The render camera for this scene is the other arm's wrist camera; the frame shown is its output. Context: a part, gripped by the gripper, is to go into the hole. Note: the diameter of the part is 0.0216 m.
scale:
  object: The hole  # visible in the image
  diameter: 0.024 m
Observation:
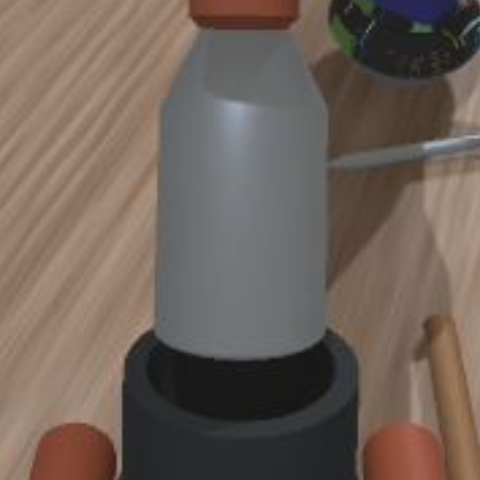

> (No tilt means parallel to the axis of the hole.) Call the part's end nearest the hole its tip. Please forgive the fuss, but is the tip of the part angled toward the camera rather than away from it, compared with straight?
Yes
